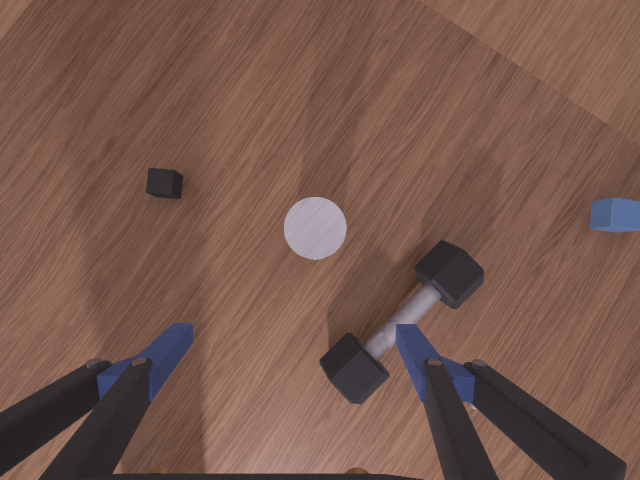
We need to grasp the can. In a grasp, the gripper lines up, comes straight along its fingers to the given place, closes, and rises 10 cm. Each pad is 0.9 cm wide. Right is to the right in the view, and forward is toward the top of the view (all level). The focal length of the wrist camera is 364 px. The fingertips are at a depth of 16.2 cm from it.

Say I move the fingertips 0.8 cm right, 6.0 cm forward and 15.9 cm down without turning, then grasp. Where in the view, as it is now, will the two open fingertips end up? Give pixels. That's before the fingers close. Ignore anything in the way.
[264, 230] and [365, 230]

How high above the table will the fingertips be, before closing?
11.7 cm

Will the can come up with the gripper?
Yes

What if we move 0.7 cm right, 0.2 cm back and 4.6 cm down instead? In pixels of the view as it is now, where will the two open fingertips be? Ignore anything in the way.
[232, 320] and [389, 321]

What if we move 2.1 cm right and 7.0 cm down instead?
[263, 311] and [405, 312]
